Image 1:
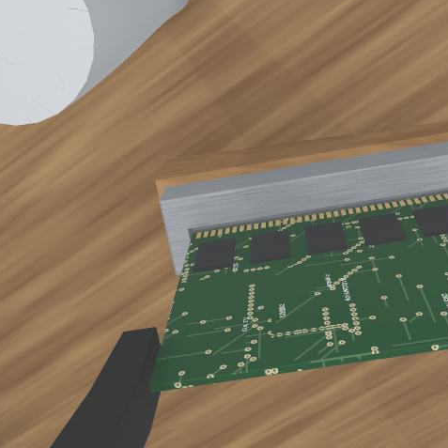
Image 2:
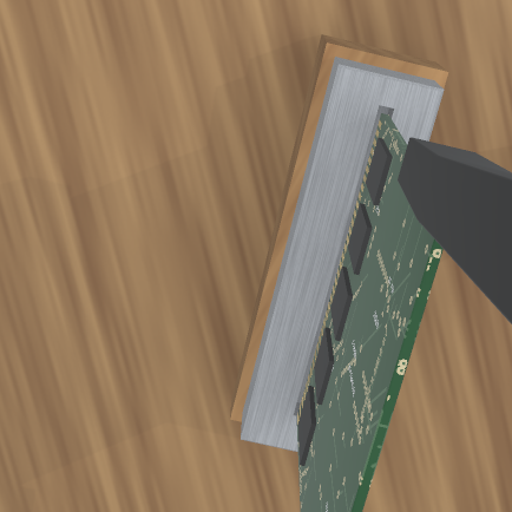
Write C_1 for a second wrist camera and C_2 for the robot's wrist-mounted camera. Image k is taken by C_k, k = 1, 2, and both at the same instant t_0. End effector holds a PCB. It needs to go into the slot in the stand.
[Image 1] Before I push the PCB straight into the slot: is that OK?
Yes. It's lined up and straight, so guide it straight in.
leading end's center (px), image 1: (323, 215)
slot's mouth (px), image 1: (321, 213)
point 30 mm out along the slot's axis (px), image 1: (330, 263)
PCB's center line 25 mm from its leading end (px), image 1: (331, 256)
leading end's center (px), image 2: (340, 272)
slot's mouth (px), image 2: (341, 269)
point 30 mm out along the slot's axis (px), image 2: (353, 331)
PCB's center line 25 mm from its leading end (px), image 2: (350, 324)
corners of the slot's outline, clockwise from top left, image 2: (379, 105), (394, 108), (307, 418), (293, 415)
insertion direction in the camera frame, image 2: [0.01, -0.24, 0.97]
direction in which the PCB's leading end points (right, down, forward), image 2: [0.01, -0.24, 0.97]
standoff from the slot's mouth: 1.1 mm
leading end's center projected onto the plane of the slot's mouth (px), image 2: (340, 270)
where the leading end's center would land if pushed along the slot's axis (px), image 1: (323, 213)
